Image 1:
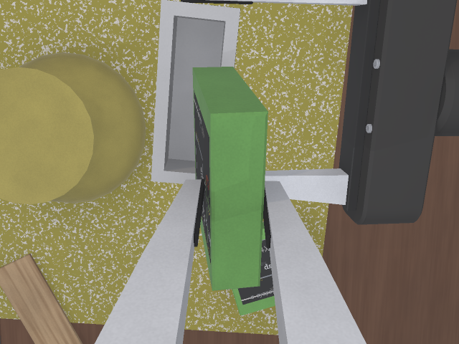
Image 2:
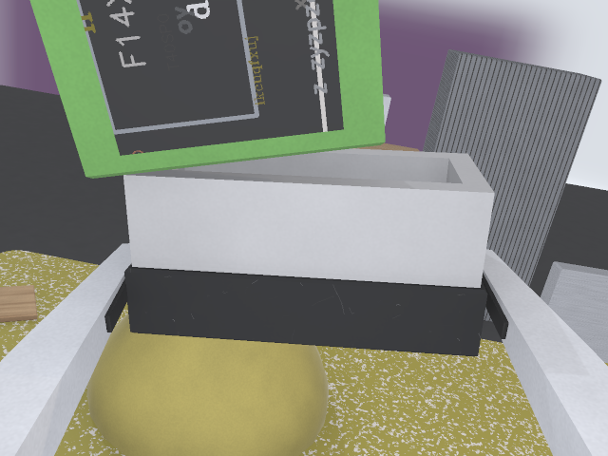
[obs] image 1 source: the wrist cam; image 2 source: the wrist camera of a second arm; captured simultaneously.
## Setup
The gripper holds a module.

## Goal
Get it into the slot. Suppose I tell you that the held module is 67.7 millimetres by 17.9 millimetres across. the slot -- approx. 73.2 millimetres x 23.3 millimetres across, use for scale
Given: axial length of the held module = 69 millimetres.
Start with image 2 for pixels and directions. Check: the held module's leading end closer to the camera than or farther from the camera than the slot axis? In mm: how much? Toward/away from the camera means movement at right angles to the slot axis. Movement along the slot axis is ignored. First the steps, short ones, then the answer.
Leading end at x=238, y=149, slot at x=310, y=163
Gap along the axis ≈ 5.6 mm
Pushed straight in, it lands at x=238, y=172
Its miss has a component of 9.5 px closer to the camera
Scale that way ≈ 1.1 px/mm
Offset = 9.5 / 1.1 = 8.6 mm
Answer: 8.6 mm closer
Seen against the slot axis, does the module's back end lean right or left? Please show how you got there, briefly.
Leading end at x=238, y=149
30 mm back along its center line: x=214, y=17
If it were straight, that would be at x=235, y=15
The difference has a component of 19.5 px left
At about 4.65 px/mm, that's 19.5 / 4.65 = 4.2 mm
Its back end leans asin(4.2 / 30) = 8° that way, so its leading end points right
Answer: left
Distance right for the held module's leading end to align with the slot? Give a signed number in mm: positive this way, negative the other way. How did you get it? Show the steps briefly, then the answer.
Leading end at x=238, y=149, slot at x=310, y=163
Gap along the axis ≈ 5.6 mm
Pushed straight in, it lands at x=238, y=172
Its miss has a component of 72.1 px left
Scale that way ≈ 4.02 px/mm
Offset = 72.1 / 4.02 = 17.9 mm
Answer: 17.9
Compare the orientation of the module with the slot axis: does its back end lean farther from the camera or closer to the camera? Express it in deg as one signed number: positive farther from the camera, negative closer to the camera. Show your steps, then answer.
If it were straight, the module would be seen about 76° from end-on
It's seen about 70° from end-on
Its back end leans 76 - 70 = 6° closer to the camera, so its leading end points farther from the camera
Answer: -6
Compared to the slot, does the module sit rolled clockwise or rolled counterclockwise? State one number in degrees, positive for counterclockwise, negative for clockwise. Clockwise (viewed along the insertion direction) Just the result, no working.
6
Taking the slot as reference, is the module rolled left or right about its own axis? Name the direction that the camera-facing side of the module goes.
right
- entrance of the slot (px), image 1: x=193, y=99
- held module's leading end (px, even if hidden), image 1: x=213, y=138
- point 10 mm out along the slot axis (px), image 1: x=192, y=102
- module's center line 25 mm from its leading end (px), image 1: x=220, y=159
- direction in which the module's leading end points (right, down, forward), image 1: [-0.16, -0.42, 0.89]
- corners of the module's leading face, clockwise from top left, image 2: x=111, y=153, x=371, y=122, x=380, y=145, x=92, y=178
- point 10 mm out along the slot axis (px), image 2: x=311, y=124
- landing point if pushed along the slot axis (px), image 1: x=213, y=135
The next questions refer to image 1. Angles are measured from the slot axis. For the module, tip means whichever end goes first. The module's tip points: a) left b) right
a
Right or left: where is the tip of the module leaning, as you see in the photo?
left
